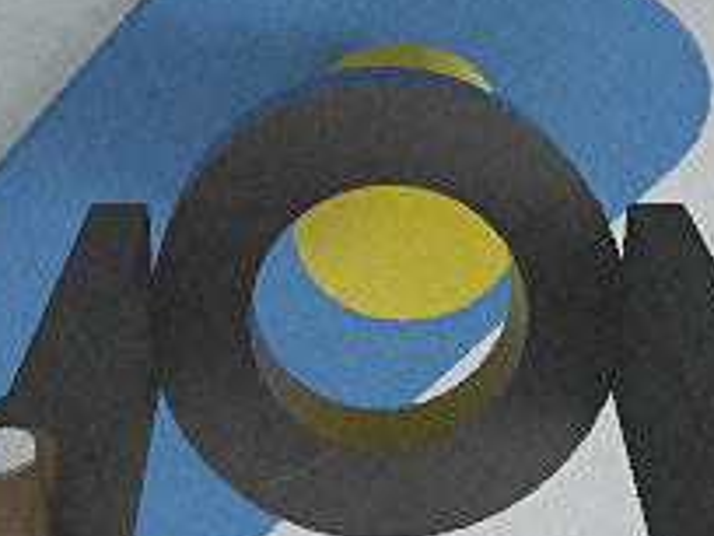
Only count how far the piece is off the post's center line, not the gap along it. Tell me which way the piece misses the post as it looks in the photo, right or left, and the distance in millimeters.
Left, 2.9 millimeters
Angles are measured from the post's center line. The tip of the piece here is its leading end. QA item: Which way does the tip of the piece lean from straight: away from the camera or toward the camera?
The tip leans 16° away from the camera.
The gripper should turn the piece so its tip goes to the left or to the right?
So the tip goes to the right.
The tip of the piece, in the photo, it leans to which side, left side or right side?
left
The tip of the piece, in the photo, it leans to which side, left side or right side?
left
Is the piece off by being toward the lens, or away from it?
Toward the lens, 3.3 mm.
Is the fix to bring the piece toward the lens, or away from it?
Away from the lens, 3.3 mm.
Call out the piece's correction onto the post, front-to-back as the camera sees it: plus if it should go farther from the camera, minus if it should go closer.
+3.3 mm
